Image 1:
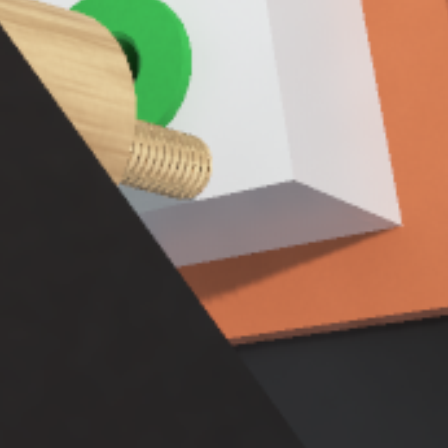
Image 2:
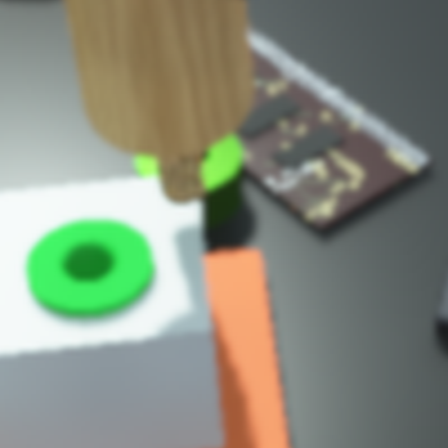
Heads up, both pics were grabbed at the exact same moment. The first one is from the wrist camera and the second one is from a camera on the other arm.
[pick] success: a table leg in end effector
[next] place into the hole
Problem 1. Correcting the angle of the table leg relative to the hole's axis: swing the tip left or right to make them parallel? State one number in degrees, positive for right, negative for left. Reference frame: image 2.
-2
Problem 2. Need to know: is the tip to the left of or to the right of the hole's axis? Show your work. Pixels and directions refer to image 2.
Tip at (182, 188), hole at (88, 261)
Gap along the axis ≈ 3.5 mm
Pushed straight in, it lands at (184, 204)
Its miss has a component of 102.8 px right
Scale that way ≈ 5.98 px/mm
Offset = 102.8 / 5.98 = 17.2 mm
Answer: Right
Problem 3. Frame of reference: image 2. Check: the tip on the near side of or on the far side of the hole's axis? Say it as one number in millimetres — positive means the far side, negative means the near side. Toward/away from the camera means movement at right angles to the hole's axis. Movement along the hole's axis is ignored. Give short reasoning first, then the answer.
Image 2: tip at (182, 188), hole at (88, 261)
Image 1: tip at (187, 167), hole at (107, 67)
Let g be the gap along the axis, d the offset away from image 2's camera, and s the offset to the right in image 2
s ≈ 17.2 mm
In image 2 it looks 9.2 mm out along the axis: 0.73 g + 0.68 d - 0.03 s = 9.2
In image 1 it looks -13.3 mm out along the axis: 0.59 g - 0.63 d - 0.5 s = -13.3
Solving: g = 3.4 mm, d = 10.6 mm
Answer: 10.6
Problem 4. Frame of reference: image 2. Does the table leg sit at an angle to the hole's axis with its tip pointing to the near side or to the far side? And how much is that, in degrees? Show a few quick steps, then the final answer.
If it were straight, the table leg would be seen about 49° from end-on
It's seen about 39° from end-on
Its rear end leans 49 - 39 = 10° to the near side, so its tip points to the far side
Answer: 10° to the far side
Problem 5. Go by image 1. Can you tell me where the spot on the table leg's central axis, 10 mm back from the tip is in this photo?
(129, 152)
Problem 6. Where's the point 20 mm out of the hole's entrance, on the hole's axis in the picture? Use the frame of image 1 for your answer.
(16, 26)
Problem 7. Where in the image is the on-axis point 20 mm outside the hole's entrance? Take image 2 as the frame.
(71, 167)
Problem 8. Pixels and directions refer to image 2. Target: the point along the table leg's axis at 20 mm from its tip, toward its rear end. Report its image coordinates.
(170, 107)
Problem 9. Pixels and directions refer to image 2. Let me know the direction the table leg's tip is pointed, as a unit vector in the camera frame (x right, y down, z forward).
[0.07, 0.46, 0.89]
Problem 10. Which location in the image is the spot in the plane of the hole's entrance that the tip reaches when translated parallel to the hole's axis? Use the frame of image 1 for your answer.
(202, 173)
